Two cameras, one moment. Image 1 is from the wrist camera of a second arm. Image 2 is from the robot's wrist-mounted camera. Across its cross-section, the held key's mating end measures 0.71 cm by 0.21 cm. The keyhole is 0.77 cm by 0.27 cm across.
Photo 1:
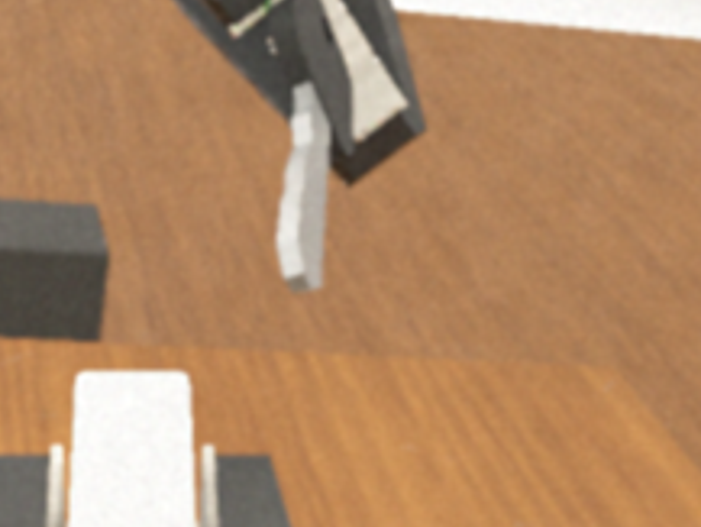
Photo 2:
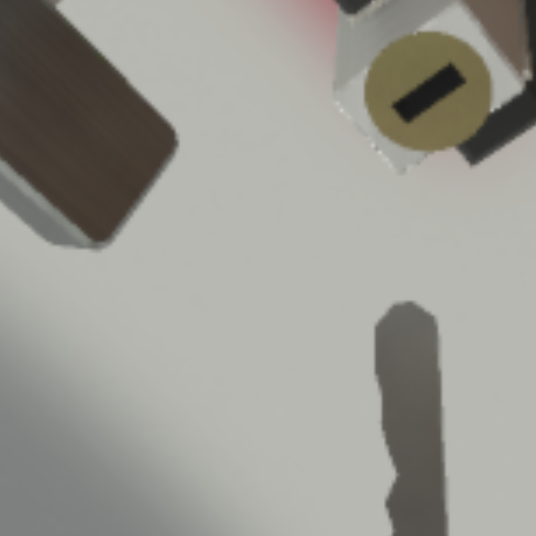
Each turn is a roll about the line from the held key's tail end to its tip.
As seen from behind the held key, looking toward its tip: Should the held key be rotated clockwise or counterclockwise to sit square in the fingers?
clockwise
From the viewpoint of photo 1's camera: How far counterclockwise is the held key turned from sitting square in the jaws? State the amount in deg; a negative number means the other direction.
-11.6
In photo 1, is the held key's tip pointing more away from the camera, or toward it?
toward
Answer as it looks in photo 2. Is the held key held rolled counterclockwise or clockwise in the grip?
counterclockwise
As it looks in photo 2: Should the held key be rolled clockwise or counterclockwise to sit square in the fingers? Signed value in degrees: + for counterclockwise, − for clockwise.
-11.6
